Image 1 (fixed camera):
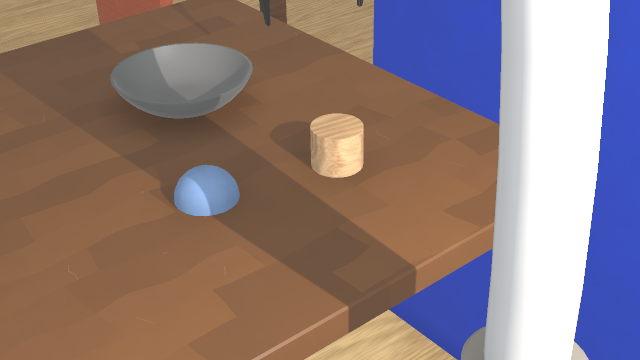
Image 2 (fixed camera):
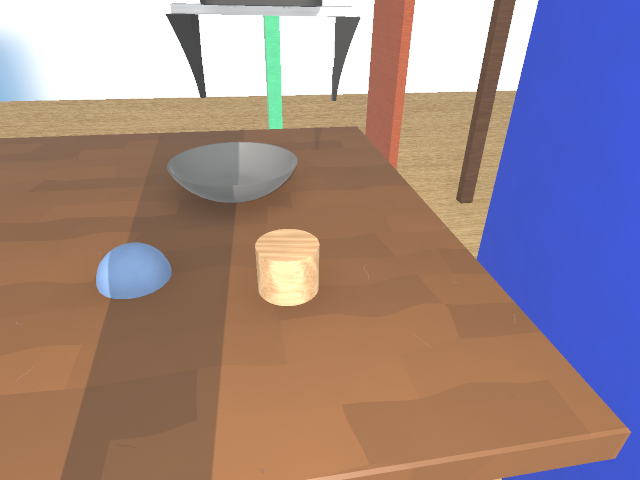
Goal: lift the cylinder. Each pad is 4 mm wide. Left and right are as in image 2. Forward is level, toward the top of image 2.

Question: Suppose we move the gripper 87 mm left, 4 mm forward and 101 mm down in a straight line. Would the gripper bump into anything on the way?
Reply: No.
